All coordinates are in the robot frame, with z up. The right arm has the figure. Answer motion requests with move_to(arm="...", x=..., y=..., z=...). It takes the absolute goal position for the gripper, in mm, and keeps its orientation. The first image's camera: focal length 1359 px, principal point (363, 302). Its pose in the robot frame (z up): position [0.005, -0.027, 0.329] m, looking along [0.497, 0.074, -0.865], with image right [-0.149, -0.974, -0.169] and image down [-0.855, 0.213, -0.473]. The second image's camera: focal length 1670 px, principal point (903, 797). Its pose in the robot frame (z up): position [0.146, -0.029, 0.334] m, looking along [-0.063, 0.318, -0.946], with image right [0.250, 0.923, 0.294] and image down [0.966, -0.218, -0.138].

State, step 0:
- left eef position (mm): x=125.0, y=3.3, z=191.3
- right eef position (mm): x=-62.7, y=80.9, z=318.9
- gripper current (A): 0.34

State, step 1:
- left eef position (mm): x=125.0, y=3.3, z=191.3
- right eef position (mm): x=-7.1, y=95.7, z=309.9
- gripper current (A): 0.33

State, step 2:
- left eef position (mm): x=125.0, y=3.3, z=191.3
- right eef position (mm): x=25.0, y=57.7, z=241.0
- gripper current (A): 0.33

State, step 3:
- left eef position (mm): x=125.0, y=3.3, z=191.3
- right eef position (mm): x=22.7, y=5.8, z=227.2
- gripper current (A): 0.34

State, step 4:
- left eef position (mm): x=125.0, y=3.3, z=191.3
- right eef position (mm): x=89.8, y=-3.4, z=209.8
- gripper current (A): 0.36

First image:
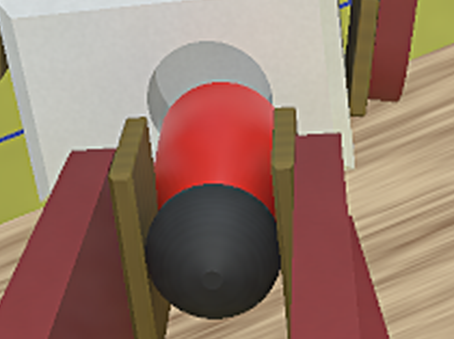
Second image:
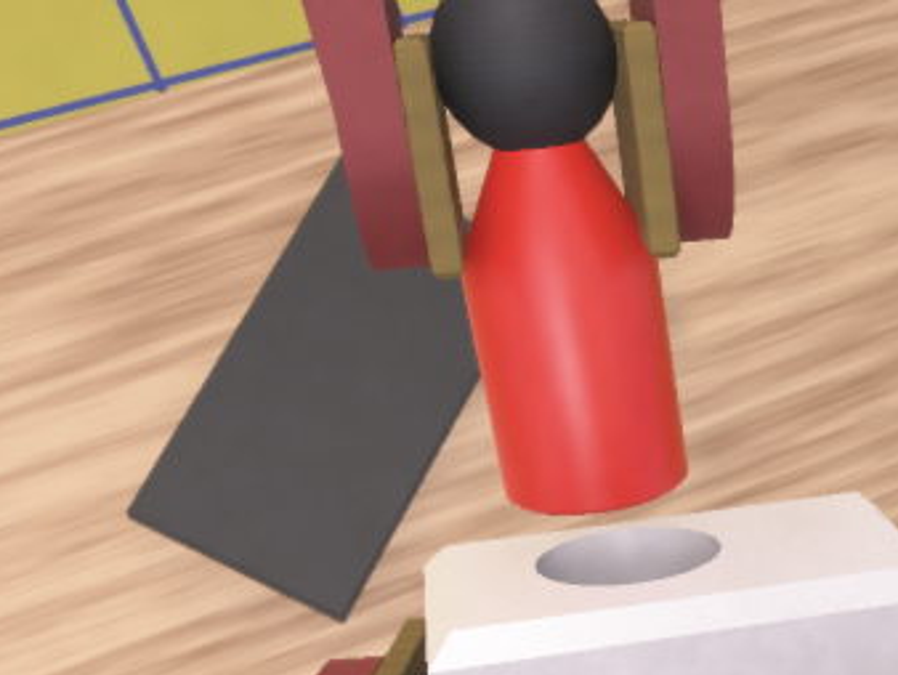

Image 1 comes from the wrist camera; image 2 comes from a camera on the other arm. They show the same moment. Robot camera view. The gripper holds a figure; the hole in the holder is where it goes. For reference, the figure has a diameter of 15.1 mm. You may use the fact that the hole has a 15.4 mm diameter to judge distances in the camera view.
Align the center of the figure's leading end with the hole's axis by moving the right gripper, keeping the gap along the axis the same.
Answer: move_to(arm="right", x=91.6, y=-2.4, z=212.8)
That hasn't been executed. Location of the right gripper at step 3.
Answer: x=22.7, y=5.8, z=227.2
